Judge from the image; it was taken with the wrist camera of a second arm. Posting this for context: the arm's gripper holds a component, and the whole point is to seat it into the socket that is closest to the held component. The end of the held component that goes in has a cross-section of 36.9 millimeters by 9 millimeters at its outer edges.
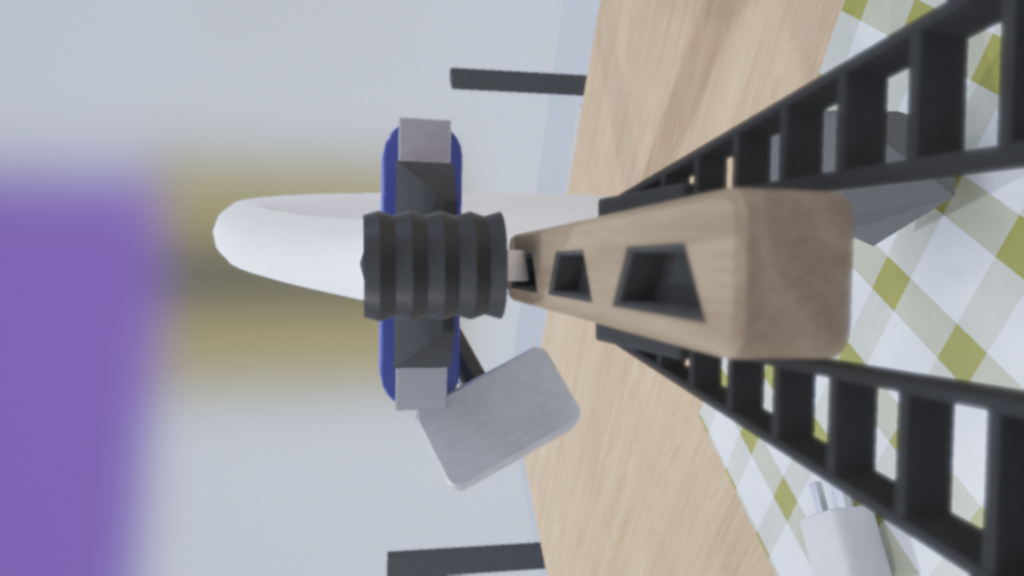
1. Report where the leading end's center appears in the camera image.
(516, 265)
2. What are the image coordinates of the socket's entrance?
(523, 271)
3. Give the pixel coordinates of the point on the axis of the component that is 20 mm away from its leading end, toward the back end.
(452, 265)
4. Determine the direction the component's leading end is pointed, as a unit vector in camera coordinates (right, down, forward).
[0.98, -0.01, 0.20]
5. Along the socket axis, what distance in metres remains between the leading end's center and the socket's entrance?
0.0023 m
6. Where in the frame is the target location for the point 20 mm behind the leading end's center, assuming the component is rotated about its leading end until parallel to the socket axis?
(452, 264)
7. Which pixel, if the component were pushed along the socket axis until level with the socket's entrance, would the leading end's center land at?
(523, 265)
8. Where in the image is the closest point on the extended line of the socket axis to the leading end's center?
(516, 271)
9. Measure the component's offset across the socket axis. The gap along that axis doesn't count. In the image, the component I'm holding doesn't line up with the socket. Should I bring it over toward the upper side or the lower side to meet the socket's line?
lower
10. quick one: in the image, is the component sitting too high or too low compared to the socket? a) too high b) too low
a
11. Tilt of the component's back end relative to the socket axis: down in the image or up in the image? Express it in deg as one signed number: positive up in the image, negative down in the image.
-1
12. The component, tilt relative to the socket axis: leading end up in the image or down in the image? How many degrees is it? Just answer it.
1° up
